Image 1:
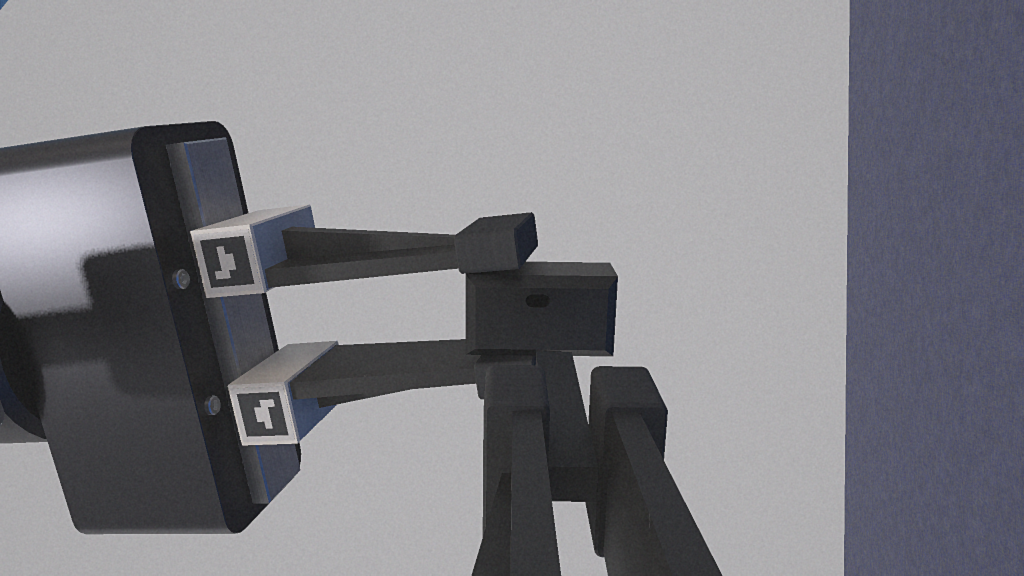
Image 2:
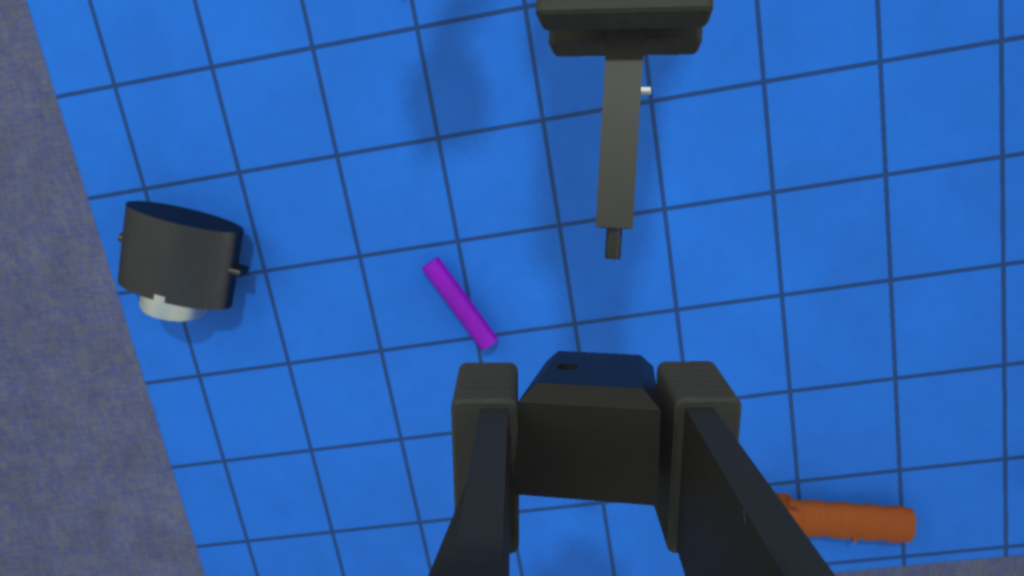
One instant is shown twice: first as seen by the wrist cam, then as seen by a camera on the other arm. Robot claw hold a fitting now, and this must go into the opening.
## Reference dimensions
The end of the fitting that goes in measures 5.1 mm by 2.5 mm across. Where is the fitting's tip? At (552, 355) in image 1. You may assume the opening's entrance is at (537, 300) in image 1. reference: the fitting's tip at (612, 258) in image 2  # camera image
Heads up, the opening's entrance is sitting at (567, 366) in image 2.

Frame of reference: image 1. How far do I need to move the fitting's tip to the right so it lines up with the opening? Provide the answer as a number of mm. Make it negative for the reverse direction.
-1.2
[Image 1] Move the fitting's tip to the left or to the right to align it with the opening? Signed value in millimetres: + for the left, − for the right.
1.2
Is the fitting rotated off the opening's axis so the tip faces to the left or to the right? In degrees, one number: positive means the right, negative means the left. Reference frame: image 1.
0.2
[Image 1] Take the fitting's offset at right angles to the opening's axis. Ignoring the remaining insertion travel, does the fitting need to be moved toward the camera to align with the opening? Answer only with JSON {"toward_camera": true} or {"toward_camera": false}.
{"toward_camera": true}
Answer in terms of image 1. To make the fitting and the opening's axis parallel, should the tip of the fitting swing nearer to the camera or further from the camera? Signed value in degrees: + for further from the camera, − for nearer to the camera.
1.5
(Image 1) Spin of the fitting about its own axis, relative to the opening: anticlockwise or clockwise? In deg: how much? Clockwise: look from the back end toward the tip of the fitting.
0.0°
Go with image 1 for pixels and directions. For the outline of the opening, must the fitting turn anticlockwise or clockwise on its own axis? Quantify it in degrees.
0.0°
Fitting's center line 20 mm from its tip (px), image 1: (558, 396)
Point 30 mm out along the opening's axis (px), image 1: (544, 345)
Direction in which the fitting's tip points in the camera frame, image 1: [-0.01, -0.29, 0.96]
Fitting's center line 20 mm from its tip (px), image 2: (619, 136)
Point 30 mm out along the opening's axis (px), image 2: (572, 183)
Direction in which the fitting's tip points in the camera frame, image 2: [-0.05, 1.00, 0.07]
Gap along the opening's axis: 17.9 mm
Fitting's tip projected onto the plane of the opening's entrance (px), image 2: (609, 366)
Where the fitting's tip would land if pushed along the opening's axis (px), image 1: (547, 328)
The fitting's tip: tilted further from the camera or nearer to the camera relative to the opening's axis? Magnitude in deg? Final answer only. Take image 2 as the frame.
0.1° further
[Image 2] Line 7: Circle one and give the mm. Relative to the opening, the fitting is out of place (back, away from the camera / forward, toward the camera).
Back, away from the camera, 2.1 mm
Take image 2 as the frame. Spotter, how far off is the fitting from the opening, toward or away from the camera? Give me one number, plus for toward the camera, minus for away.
-2.1 mm
